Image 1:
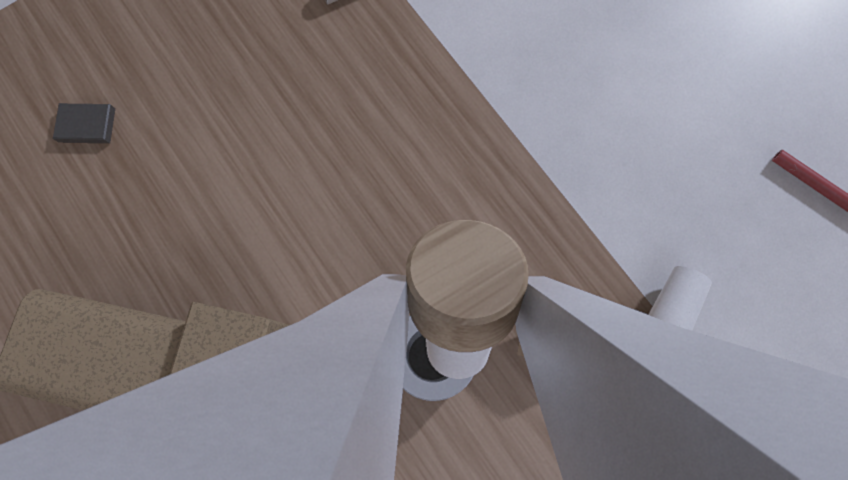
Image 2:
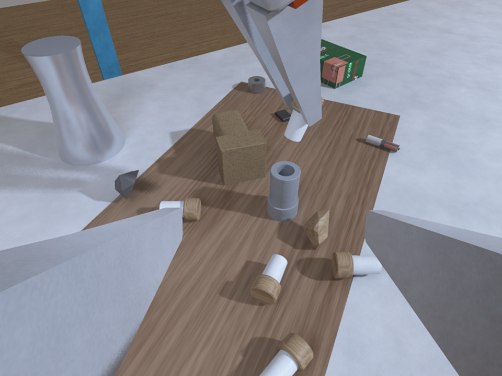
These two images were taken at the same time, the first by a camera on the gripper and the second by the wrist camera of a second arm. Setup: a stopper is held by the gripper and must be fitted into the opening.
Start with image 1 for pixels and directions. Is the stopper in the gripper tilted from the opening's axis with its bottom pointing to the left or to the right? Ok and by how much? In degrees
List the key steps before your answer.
Bottom at [458, 349]
30 mm back along its center line: [464, 294]
If it were straight, that would be at [466, 344]
The difference has a component of 0.4 px to the left
At about 4.67 px/mm, that's 0.4 / 4.67 = 0.1 mm
Its tail end leans asin(0.1 / 30) = 0° that way
So: 0°
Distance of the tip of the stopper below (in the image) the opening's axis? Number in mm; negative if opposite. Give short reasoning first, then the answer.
Bottom at [458, 349], opening at [433, 354]
Gap along the axis ≈ 44.3 mm
Pushed straight in, it lands at [450, 353]
Its miss has a component of 1.1 px toward the top of the picture
Scale that way ≈ 3.02 px/mm
Offset = 1.1 / 3.02 = 0.4 mm
So: -0.4
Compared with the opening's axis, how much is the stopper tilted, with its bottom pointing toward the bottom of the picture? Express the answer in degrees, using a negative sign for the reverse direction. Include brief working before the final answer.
Bottom at [458, 349]
30 mm back along its center line: [464, 294]
If it were straight, that would be at [466, 344]
The difference has a component of 51.0 px toward the top of the picture
At about 4.7 px/mm, that's 51.0 / 4.7 = 10.9 mm
Its tail end leans asin(10.9 / 30) = 21° that way, so its bottom points toward the bottom of the picture
So: +21
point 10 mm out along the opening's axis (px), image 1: [433, 353]
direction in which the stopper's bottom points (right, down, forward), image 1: [0.00, 0.55, 0.83]
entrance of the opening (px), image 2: [285, 170]
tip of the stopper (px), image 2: [292, 137]
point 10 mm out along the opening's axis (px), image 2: [286, 162]
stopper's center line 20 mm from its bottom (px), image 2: [300, 117]
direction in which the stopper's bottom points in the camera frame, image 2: [-0.31, 0.80, 0.52]
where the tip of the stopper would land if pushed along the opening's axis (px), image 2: [289, 173]
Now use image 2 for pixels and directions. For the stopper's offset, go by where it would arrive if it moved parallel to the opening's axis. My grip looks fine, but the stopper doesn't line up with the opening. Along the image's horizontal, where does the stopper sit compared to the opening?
To the right of it.
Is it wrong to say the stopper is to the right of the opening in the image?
No
